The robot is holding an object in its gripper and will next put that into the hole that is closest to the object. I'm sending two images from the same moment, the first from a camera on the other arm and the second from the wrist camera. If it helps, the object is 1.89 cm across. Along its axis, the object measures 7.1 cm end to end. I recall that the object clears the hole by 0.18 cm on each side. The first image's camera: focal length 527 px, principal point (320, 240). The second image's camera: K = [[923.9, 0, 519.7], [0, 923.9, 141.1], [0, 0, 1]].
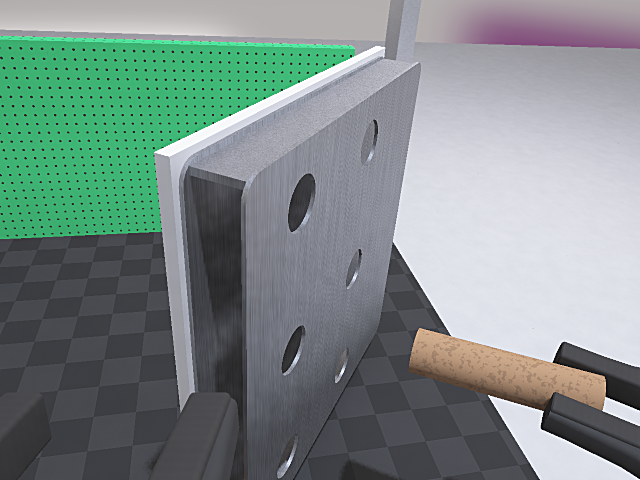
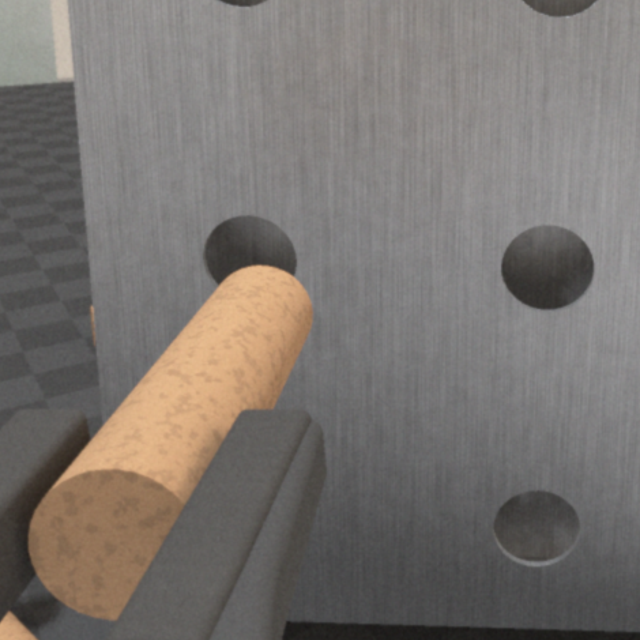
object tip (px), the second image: (262, 313)
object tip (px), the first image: (414, 350)
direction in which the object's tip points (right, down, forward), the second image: [-0.04, -0.19, 0.98]
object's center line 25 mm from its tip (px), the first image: (475, 366)

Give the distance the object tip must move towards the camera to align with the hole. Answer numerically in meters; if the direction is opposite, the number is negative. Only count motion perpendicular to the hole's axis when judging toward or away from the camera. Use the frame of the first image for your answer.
+0.0061
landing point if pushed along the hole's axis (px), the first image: (311, 314)
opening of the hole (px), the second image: (249, 260)
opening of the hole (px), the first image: (293, 350)

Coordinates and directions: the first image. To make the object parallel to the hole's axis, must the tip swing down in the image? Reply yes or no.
no

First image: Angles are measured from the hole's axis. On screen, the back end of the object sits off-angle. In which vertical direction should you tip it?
Down
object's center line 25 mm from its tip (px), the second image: (225, 370)
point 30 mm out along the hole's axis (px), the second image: (208, 311)
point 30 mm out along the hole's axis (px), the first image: (358, 374)
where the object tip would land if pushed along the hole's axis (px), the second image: (317, 229)

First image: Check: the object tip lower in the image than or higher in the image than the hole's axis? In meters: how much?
0.0174 m higher

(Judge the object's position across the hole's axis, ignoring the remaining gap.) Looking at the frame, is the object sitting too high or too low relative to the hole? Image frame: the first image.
Too high

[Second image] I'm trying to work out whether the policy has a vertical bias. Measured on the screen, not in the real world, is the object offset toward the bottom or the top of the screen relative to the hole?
Top

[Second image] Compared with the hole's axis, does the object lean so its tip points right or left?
left
